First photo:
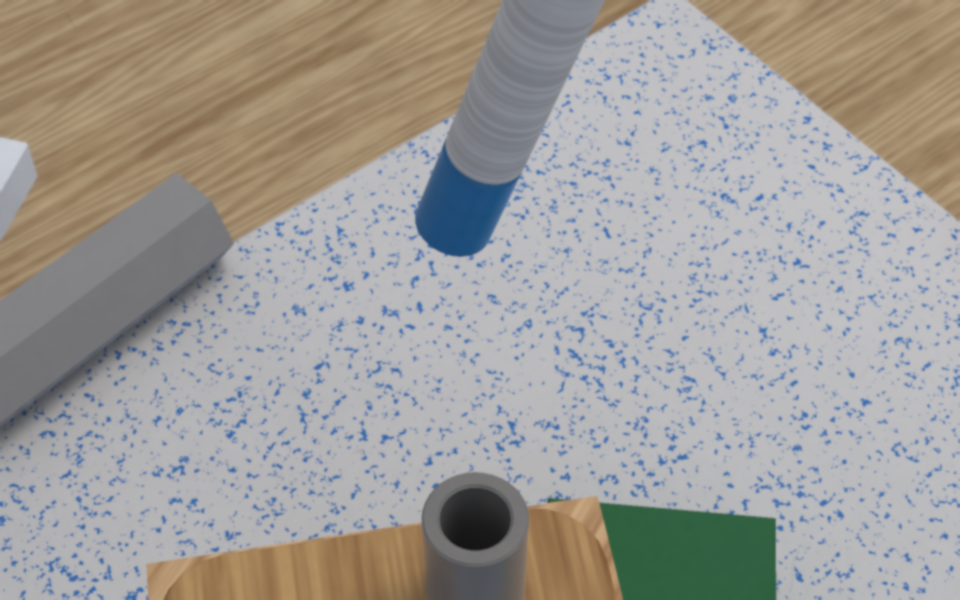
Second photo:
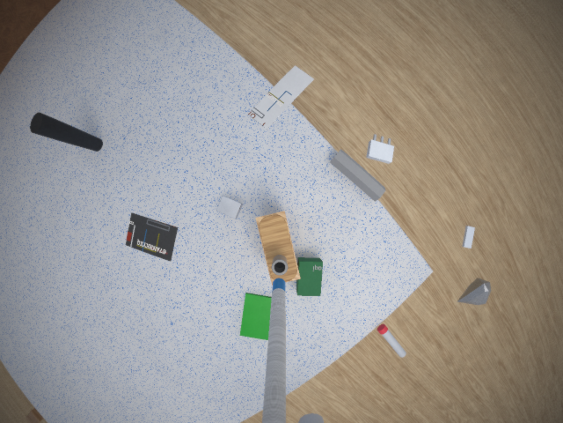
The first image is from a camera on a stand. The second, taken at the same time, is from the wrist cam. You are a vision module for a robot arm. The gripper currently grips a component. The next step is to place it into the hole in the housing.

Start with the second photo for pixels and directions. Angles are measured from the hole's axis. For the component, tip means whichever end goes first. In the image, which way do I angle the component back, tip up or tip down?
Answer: Tip down

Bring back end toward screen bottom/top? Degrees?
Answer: Toward screen top, 16°

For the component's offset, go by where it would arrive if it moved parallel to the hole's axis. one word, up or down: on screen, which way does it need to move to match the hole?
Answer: down

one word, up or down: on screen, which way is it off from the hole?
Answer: up

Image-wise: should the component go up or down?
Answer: Down
